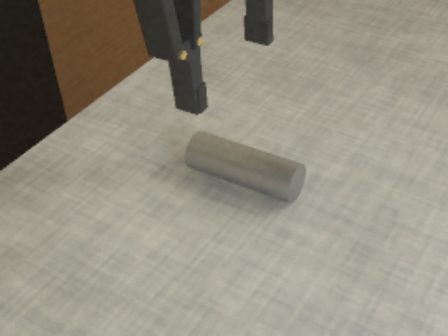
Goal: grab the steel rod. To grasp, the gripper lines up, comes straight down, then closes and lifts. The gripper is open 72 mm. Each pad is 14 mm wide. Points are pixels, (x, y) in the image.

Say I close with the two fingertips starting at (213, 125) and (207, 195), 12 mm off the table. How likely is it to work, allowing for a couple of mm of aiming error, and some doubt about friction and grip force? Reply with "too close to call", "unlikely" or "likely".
likely
